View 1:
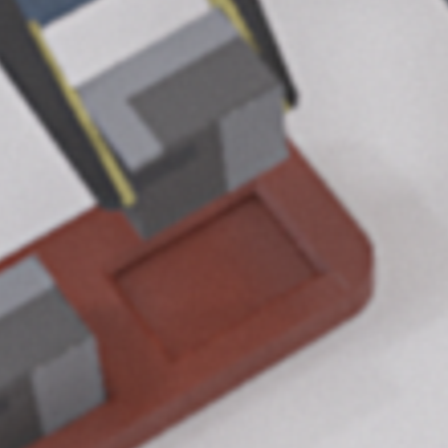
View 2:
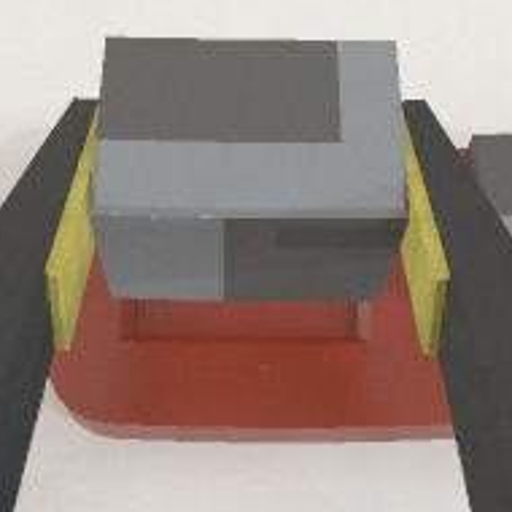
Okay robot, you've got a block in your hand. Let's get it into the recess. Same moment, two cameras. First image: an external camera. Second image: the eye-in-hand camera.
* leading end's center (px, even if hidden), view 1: (186, 161)
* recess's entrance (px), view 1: (214, 268)
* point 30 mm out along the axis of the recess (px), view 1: (206, 194)
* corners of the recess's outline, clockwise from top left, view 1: (110, 269), (254, 185), (319, 267), (173, 354)
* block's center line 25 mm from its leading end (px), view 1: (177, 95)
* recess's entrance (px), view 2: (246, 261)
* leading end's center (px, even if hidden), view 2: (246, 223)
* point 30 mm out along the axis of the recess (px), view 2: (247, 185)
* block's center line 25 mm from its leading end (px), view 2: (249, 137)
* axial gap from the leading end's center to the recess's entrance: 33.3 mm
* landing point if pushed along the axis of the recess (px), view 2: (245, 302)
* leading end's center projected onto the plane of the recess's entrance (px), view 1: (196, 244)

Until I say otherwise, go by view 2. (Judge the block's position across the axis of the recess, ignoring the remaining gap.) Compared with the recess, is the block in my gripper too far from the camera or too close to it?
It's too close to the camera.

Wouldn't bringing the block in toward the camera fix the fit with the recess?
No

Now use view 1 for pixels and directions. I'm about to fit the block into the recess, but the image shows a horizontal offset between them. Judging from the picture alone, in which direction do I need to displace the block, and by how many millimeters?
Right, 3.4 mm.

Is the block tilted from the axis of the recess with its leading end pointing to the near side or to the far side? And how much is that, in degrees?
0°
